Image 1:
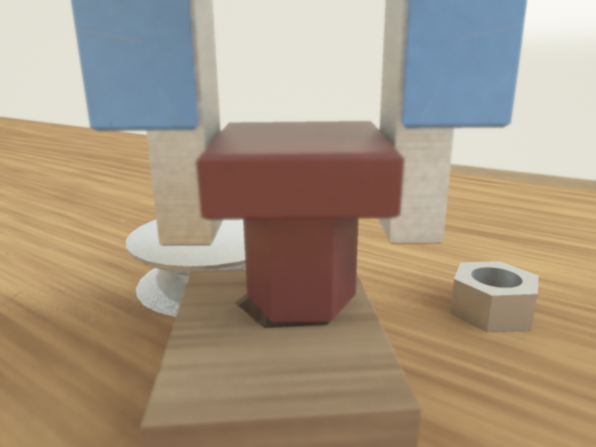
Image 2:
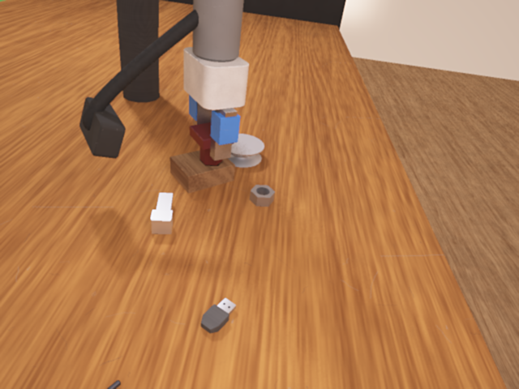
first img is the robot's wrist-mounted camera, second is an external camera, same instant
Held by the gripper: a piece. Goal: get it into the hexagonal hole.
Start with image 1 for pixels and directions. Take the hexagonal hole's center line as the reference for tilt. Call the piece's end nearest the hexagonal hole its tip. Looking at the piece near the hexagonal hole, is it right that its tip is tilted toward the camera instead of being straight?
No
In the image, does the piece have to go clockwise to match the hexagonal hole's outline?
No.
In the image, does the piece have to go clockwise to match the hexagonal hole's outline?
No.
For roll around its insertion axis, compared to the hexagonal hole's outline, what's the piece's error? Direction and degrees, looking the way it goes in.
Clockwise 4.7°
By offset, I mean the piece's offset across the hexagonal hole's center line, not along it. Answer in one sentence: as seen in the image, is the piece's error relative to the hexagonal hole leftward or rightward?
Its error is rightward.
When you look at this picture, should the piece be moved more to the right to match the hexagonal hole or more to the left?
left
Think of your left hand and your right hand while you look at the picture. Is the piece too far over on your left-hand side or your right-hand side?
It's too far over on the right-hand side.
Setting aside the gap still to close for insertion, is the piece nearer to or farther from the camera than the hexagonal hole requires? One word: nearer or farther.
nearer
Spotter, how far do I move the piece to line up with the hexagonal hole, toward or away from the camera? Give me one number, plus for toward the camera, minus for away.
-1.8 mm
